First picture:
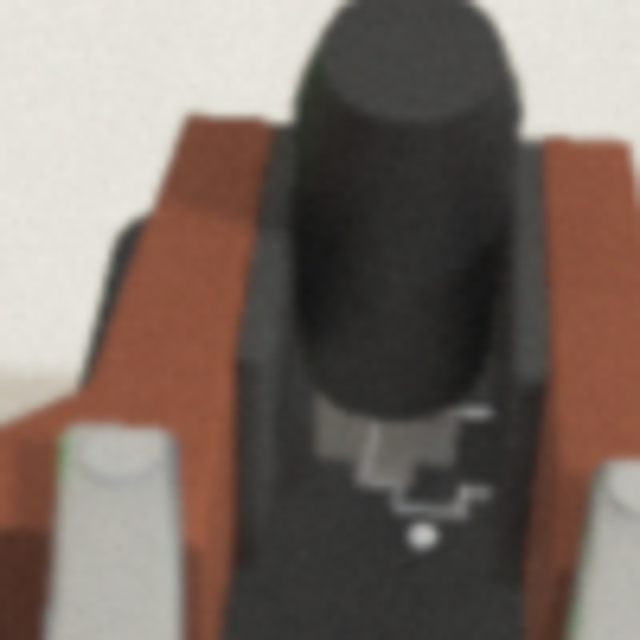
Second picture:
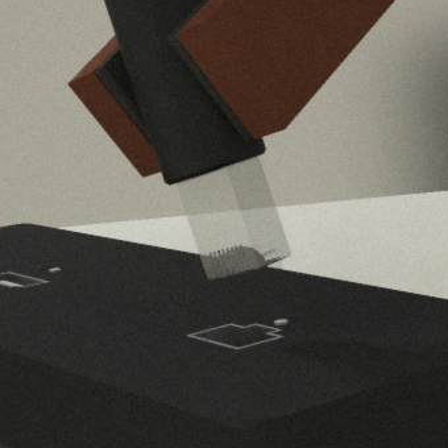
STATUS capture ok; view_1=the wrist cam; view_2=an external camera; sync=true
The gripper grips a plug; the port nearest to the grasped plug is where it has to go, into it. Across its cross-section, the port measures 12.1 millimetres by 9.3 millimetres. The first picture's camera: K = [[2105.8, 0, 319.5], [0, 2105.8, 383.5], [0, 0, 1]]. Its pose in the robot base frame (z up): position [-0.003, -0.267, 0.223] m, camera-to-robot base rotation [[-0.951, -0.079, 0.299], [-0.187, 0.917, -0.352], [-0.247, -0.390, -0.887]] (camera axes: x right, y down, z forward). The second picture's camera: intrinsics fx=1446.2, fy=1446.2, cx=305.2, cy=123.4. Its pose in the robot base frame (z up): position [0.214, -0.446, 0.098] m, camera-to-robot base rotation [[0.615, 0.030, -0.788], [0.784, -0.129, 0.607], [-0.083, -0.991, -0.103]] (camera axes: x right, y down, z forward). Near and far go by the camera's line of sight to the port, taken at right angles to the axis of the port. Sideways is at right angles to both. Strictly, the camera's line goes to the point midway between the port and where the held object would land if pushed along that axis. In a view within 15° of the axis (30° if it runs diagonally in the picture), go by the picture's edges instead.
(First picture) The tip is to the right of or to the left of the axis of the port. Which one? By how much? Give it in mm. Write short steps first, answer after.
Tip at (387, 428), port at (438, 448)
Gap along the axis ≈ 9.8 mm
Pushed straight in, it lands at (410, 468)
Its miss has a component of 34.6 px left
Scale that way ≈ 10.95 px/mm
Offset = 34.6 / 10.95 = 3.2 mm
Answer: Left, 3.2 mm

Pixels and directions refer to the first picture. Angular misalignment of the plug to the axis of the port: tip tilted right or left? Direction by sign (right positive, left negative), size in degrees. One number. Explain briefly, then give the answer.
Tip at (387, 428)
50 mm back along its center line: (409, 87)
If it were straight, that would be at (221, 148)
The difference has a component of 193.9 px right
At about 15.12 px/mm, that's 193.9 / 15.12 = 12.8 mm
Its top leans asin(12.8 / 50) = 15° that way, so its tip points left
Answer: -15

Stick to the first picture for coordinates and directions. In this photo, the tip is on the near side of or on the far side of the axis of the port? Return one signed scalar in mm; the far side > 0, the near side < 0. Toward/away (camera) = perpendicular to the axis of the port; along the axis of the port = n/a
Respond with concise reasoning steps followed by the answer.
The first picture: tip at (387, 428), port at (438, 448)
The second picture: tip at (250, 268), port at (234, 336)
Let g be the gap along the axis, d the offset away from the first picture's camera, and s the offset to the right in the first picture
s ≈ -3.2 mm
In the first picture it looks 3.6 mm out along the axis: 0.41 g + 0.91 d + 0.02 s = 3.6
In the second picture it looks 9.4 mm out along the axis: 0.97 g - 0.23 d + 0.08 s = 9.4
Solving: g = 9.9 mm, d = -0.4 mm
Answer: -0.4

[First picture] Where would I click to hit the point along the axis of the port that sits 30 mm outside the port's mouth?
(363, 310)

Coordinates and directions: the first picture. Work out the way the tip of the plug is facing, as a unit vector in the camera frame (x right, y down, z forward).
[0.00, 0.47, 0.88]

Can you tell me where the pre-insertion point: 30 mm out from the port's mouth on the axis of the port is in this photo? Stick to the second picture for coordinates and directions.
(215, 131)

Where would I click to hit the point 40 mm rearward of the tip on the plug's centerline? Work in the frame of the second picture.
(161, 4)

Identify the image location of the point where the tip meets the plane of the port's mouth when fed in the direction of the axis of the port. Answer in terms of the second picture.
(255, 335)

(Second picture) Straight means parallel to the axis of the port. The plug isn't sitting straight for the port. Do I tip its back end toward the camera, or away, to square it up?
Toward

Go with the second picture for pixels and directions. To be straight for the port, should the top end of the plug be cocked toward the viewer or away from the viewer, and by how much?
Toward the viewer, 7°

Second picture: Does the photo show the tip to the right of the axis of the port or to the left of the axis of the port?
Right
